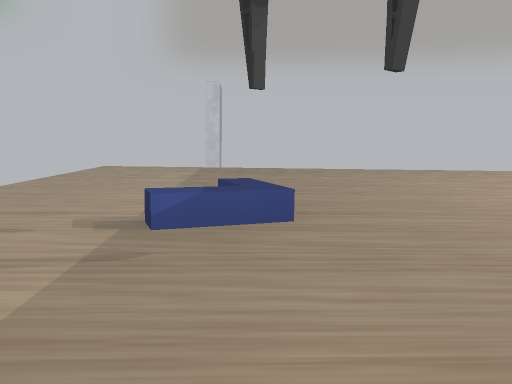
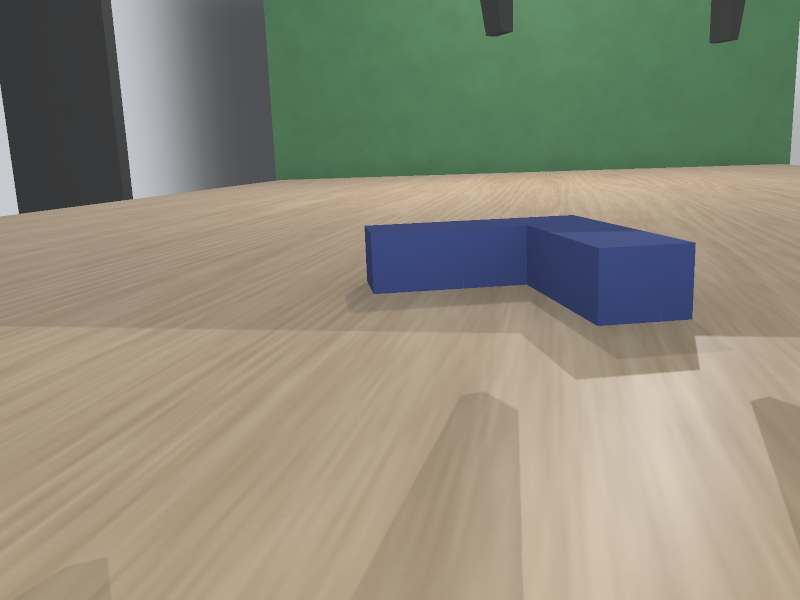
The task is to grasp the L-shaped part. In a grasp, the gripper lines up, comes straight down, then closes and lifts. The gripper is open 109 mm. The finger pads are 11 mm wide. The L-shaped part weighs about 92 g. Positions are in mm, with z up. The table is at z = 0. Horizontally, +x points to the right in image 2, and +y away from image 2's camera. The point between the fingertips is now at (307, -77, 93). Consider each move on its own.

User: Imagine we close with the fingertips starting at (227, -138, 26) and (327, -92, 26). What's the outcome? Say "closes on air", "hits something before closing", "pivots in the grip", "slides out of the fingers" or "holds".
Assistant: closes on air

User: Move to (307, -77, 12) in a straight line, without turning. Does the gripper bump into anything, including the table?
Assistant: Yes.

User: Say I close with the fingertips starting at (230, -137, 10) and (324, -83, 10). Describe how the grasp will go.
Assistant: It's held firmly, and lifts cleanly.

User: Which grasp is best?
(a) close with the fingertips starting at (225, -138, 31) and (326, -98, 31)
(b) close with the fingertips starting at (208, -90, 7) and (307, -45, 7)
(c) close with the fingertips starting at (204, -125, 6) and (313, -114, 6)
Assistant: (c)

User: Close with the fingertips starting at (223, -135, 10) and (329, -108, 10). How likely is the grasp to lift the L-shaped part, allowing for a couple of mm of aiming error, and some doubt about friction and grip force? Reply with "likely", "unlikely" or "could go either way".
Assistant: likely

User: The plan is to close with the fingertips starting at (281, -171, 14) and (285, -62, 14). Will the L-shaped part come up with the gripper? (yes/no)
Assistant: no
